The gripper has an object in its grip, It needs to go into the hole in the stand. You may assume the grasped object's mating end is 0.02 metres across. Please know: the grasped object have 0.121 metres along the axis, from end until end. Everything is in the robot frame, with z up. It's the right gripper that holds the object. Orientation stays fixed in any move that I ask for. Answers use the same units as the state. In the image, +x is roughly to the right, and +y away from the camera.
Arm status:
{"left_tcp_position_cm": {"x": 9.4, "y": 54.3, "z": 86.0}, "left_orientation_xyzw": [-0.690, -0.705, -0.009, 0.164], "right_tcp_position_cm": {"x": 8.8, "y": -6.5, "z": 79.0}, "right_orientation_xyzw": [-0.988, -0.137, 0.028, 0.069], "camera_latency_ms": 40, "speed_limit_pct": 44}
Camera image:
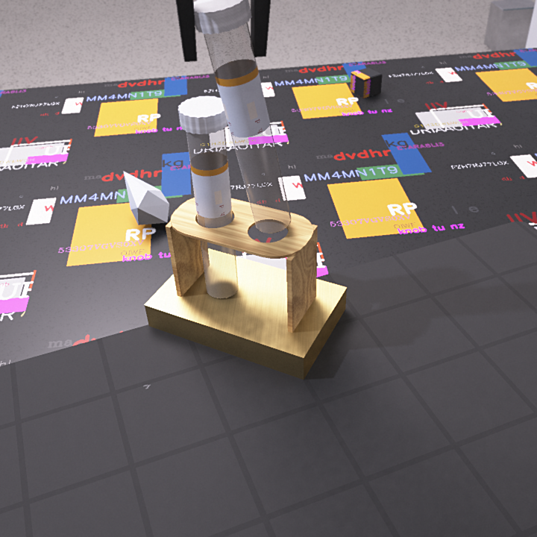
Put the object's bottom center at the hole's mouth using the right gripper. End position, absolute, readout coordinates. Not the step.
{"x": 8.5, "y": -6.8, "z": 78.7}
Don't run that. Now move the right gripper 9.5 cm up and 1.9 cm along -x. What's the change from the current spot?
{"x": -1.9, "y": 0.0, "z": 9.5}
